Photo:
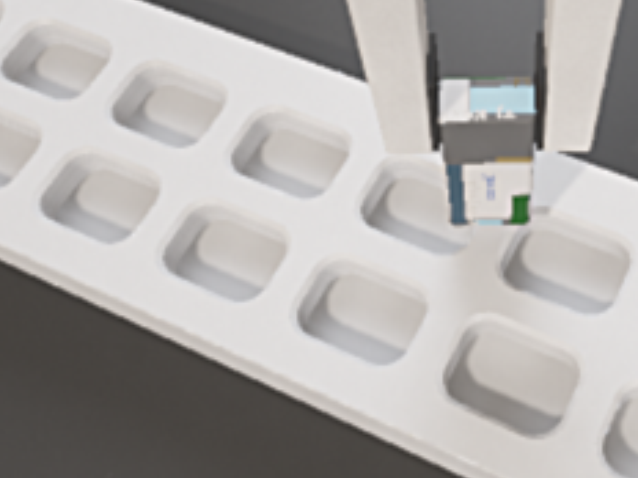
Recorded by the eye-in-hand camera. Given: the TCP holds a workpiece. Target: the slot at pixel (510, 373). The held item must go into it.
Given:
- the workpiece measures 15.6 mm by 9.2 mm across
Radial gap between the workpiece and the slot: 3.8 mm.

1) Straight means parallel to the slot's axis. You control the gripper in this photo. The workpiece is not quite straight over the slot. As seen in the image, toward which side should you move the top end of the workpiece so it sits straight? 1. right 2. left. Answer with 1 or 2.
2
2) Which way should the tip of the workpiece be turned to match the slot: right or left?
Right
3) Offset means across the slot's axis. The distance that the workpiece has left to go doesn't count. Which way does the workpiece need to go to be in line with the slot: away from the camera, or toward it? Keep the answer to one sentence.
It needs to go toward the camera.
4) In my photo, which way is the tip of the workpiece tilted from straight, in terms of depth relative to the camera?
Toward the camera
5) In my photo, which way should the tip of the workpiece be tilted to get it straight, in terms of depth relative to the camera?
Away from the camera
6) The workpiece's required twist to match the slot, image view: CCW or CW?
CW
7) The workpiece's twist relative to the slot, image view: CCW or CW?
CCW
